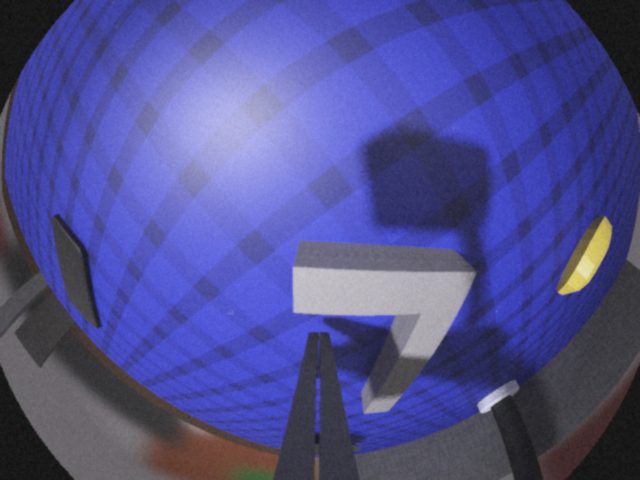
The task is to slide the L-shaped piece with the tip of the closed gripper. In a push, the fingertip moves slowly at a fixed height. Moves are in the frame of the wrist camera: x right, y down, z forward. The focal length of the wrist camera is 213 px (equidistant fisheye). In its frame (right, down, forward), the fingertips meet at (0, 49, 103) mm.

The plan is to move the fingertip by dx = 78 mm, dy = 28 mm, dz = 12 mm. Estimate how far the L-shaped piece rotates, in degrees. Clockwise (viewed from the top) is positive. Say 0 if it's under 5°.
0

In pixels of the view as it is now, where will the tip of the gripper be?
(435, 353)

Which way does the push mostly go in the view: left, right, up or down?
right

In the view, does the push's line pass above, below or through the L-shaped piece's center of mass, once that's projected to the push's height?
Through it
